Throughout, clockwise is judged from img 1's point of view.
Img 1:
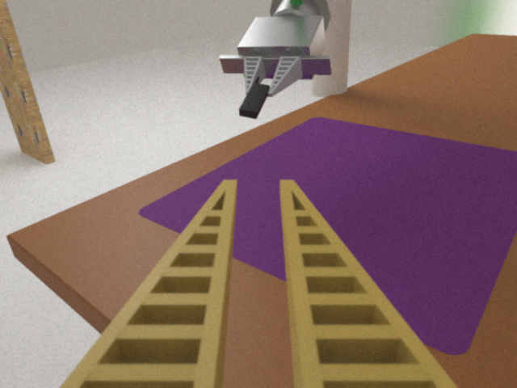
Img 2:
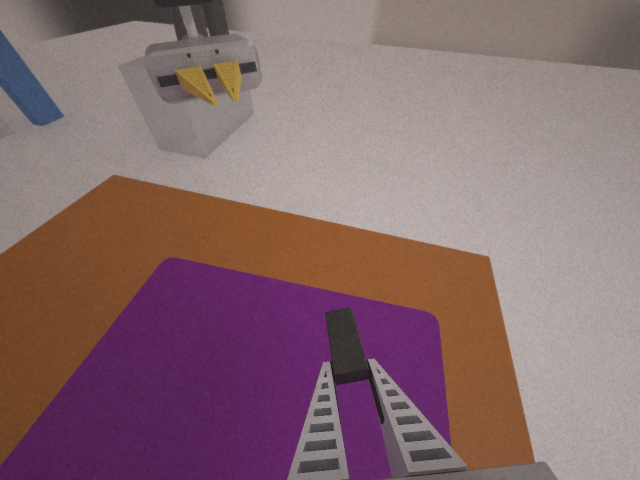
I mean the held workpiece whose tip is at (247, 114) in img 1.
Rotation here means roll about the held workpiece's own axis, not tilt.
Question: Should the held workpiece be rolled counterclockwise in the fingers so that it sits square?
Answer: Yes

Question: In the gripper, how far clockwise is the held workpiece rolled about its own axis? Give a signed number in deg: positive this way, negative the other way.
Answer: 10
